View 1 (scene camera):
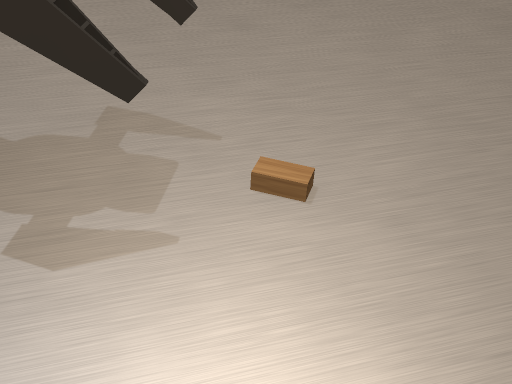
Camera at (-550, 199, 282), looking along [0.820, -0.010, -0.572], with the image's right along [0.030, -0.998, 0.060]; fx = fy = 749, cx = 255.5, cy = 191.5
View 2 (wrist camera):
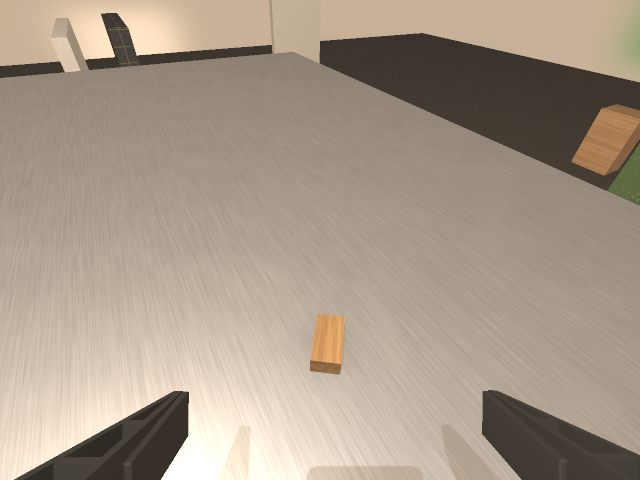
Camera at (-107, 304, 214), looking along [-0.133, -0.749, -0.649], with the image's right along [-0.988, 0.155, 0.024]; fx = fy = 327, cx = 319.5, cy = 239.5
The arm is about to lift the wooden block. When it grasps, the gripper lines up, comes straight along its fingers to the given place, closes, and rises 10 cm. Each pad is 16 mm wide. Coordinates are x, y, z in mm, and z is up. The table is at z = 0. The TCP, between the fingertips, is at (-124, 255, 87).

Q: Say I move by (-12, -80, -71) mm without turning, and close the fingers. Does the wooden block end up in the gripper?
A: Yes

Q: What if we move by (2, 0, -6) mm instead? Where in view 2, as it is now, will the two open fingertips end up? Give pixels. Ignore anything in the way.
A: (188, 420) and (472, 419)

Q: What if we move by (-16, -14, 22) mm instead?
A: (225, 341) and (521, 342)

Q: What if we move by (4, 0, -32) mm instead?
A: (198, 445) and (449, 443)

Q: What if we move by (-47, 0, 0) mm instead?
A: (316, 394) and (592, 393)
